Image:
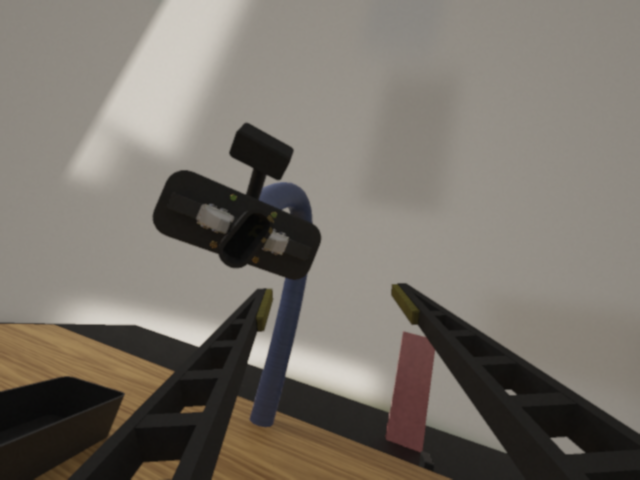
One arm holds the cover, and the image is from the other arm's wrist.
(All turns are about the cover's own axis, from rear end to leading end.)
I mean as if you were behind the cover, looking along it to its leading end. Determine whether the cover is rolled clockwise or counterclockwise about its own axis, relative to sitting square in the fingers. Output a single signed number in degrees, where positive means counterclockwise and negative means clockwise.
16

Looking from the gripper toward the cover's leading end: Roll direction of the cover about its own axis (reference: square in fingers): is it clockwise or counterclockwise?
Counterclockwise

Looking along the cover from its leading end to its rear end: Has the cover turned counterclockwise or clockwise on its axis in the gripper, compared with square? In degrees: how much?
Clockwise, 16°
